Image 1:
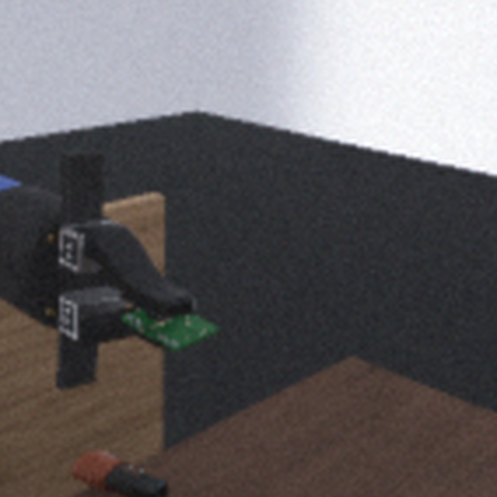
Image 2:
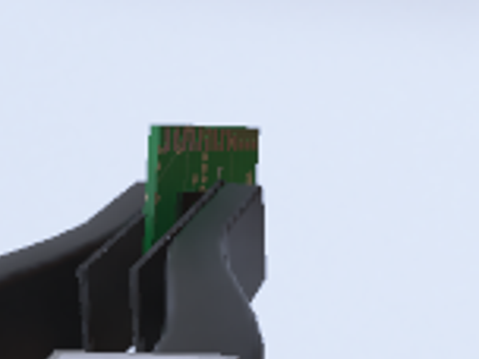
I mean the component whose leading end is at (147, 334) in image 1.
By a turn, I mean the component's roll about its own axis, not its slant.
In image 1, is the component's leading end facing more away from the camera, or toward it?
toward
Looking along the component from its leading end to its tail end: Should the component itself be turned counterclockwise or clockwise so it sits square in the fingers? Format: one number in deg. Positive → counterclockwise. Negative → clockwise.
13
